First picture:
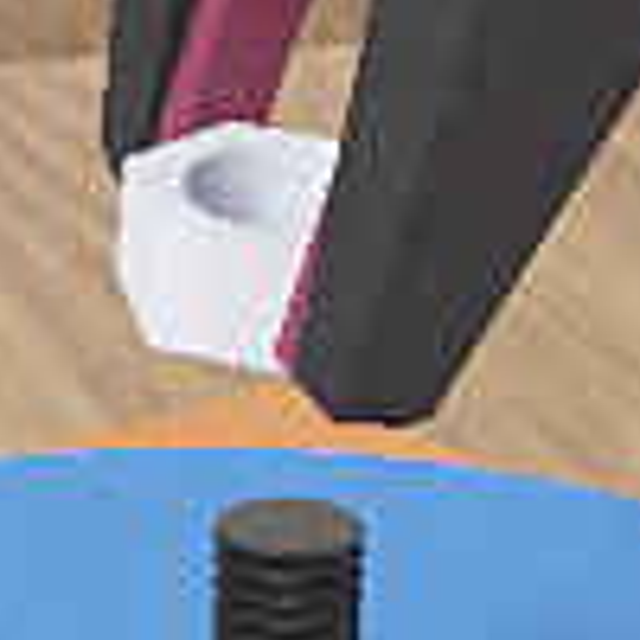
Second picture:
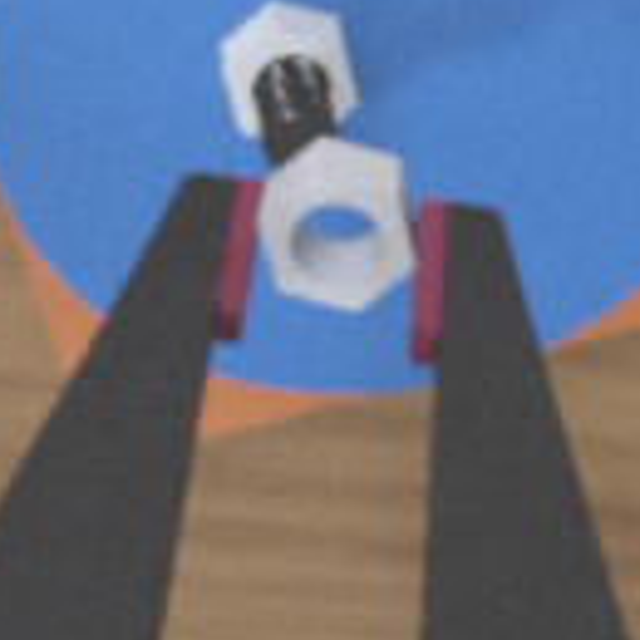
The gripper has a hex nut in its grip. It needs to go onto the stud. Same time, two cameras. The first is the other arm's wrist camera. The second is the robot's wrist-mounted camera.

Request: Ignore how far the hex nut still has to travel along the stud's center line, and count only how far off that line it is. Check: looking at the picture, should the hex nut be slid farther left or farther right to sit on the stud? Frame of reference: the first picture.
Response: Farther right
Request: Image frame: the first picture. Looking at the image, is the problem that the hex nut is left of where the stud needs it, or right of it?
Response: It's left of it.
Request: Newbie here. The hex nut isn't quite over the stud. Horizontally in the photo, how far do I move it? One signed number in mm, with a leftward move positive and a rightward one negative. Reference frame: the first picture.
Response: -2.0 mm
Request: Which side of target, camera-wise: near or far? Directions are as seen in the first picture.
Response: Far.
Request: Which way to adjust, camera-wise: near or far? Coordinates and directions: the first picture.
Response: Near.
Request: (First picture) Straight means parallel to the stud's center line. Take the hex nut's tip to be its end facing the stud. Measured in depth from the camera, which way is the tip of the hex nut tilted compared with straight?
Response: Away from the camera
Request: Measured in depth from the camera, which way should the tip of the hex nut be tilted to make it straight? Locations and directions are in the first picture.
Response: Toward the camera
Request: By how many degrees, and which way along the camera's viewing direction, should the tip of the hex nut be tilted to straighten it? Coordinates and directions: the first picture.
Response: 10.0° toward the camera
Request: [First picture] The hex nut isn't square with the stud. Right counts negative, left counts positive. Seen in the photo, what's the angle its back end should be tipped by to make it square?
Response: 3.1°
